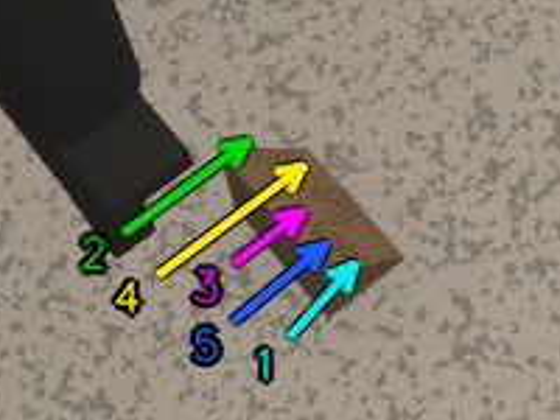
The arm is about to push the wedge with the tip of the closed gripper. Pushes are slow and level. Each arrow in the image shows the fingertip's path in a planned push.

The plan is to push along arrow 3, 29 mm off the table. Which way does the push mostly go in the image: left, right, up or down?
right

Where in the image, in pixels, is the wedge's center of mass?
(306, 225)

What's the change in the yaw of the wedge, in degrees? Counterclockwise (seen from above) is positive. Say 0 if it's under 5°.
0
